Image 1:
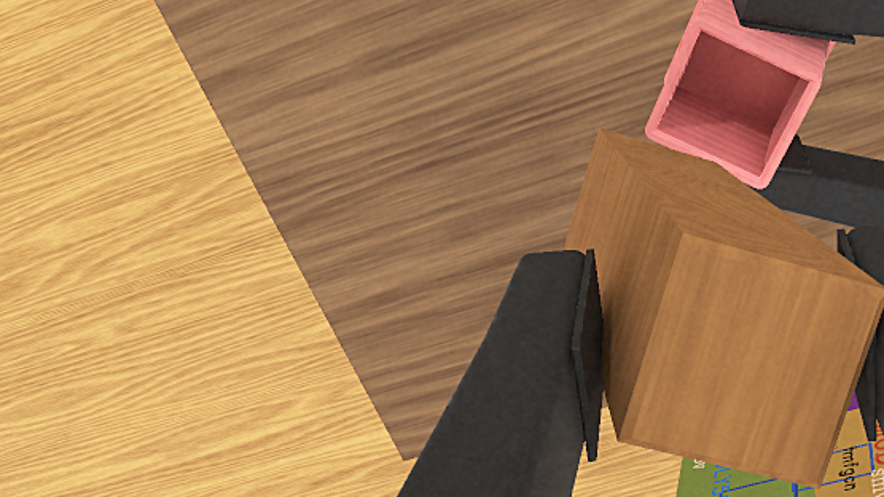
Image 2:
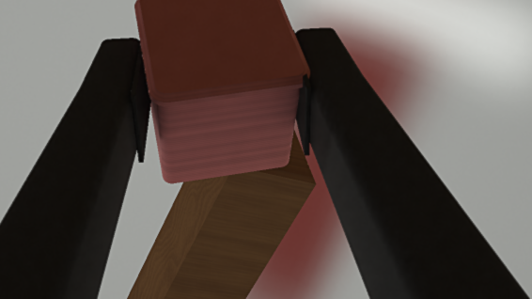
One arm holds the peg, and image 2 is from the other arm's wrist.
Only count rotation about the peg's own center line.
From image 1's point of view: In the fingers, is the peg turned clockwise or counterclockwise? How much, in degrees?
clockwise, 22°
